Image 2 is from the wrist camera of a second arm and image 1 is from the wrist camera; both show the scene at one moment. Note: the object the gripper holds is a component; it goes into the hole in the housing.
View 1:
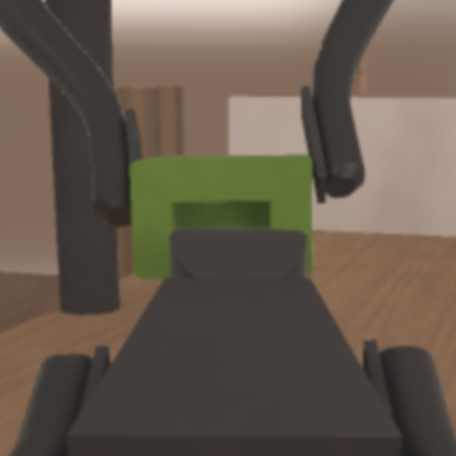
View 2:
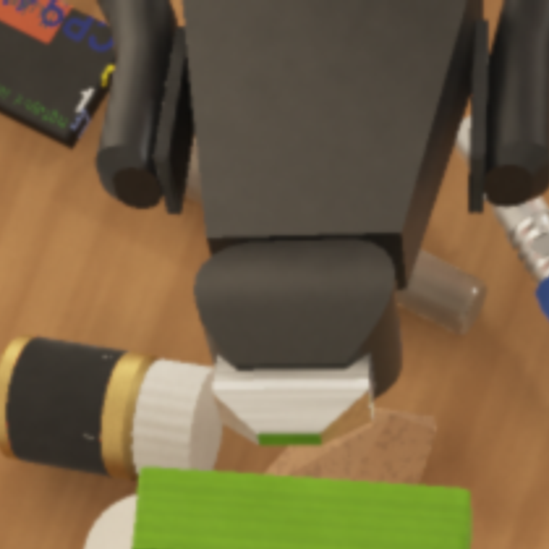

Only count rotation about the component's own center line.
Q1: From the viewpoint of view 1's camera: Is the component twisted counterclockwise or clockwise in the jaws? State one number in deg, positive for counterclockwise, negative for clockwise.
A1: -2.0
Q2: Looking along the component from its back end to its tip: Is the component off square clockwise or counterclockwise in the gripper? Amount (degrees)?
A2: clockwise, 2.0°
